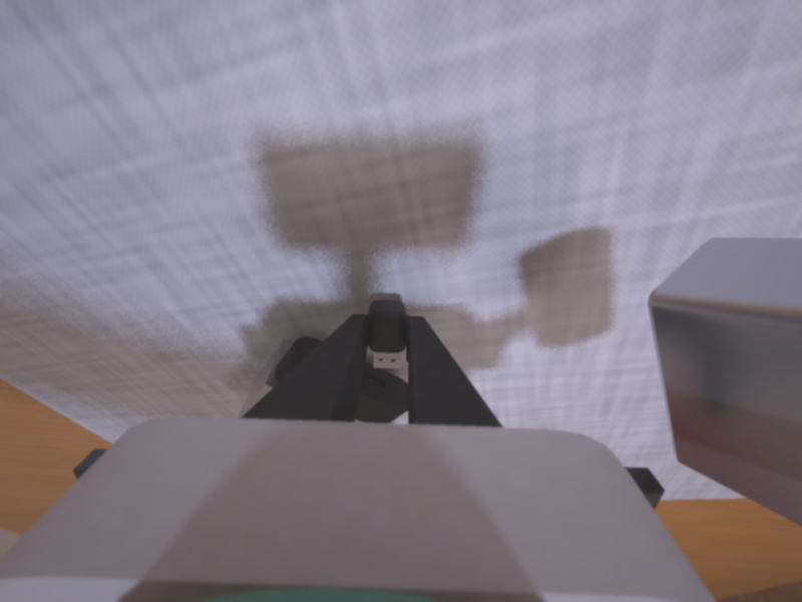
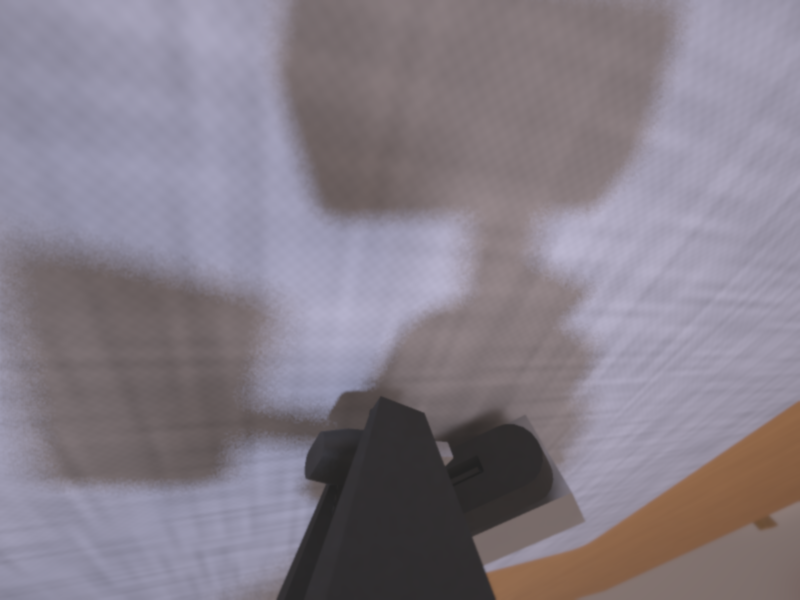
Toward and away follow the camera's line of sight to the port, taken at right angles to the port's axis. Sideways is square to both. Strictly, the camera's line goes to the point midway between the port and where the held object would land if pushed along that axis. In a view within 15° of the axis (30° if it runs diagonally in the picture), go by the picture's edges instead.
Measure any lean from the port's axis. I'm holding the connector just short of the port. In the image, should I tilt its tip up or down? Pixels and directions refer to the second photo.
Down

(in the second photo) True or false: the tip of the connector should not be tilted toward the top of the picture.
True

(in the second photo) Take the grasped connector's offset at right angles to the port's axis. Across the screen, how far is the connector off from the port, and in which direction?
1.7 mm to the left

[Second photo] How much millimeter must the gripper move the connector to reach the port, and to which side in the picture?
1.7 mm to the right

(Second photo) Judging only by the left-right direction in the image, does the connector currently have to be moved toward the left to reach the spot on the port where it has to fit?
No

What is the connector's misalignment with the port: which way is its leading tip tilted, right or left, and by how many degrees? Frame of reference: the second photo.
Right, 33 degrees

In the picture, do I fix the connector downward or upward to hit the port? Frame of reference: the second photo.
Fix it upward in the picture.

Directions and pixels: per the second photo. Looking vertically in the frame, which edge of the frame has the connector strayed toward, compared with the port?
The bottom edge

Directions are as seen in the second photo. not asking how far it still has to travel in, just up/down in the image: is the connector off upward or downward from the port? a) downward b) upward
a
